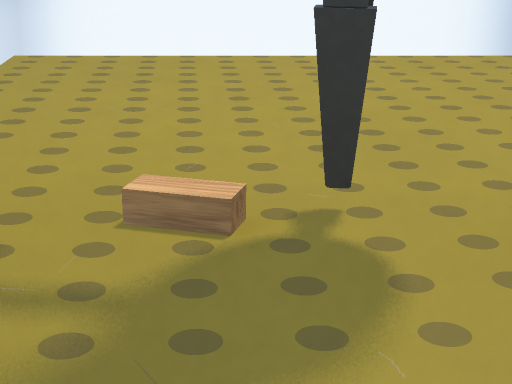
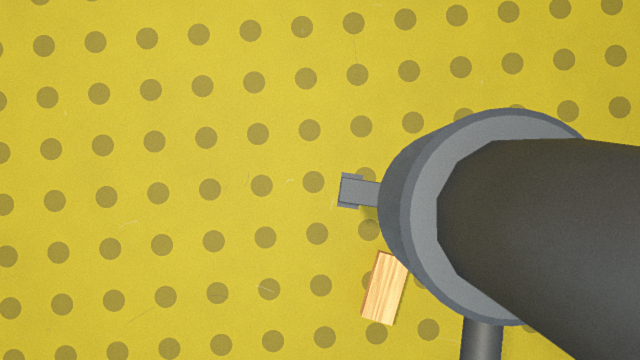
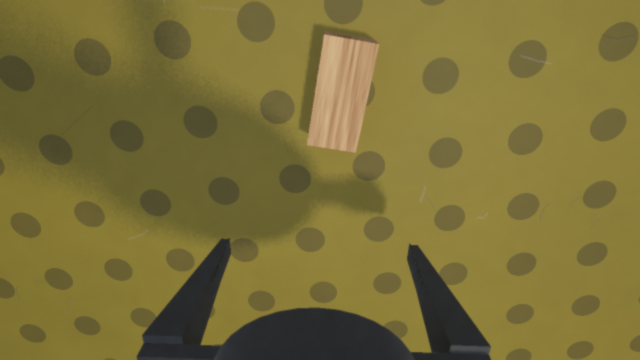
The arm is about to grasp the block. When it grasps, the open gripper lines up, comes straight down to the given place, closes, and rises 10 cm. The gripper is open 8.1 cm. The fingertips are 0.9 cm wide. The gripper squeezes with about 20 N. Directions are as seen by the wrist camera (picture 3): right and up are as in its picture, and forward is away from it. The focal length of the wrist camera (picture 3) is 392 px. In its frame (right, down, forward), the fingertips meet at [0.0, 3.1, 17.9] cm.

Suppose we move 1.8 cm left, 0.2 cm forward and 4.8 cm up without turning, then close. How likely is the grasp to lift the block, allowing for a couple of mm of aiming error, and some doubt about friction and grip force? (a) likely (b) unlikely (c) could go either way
b

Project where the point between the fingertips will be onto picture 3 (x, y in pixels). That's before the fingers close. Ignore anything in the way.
[280, 143]

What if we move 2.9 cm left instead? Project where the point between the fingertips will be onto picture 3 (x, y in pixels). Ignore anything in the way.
[256, 248]
